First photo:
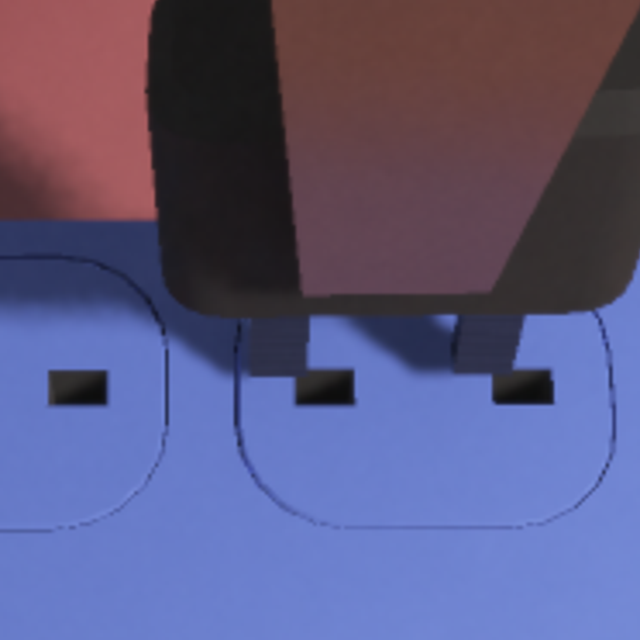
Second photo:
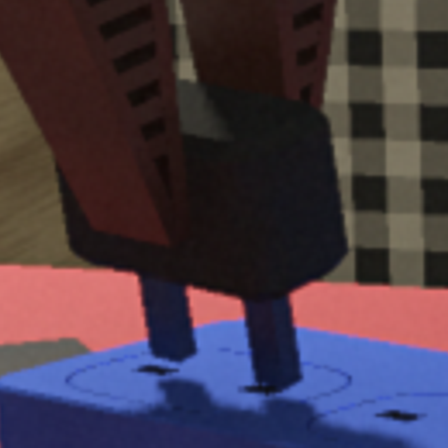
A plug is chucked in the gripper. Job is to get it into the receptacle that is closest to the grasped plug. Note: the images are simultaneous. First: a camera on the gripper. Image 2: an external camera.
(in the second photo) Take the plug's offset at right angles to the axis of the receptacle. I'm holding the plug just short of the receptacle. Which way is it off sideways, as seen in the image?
Right.
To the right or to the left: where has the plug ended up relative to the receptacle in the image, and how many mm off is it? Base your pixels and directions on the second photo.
To the right, 2.8 mm
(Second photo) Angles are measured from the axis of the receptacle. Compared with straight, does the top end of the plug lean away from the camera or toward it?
toward
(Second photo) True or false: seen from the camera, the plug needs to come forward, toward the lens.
False
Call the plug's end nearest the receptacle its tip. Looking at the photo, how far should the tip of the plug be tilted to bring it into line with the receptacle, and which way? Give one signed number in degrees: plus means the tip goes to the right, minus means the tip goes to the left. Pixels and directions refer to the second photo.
-6°
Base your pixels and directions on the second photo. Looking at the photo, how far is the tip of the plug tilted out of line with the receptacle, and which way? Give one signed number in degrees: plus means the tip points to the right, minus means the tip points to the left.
6°
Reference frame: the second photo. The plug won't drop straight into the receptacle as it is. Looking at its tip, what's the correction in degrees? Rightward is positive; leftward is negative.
-6°
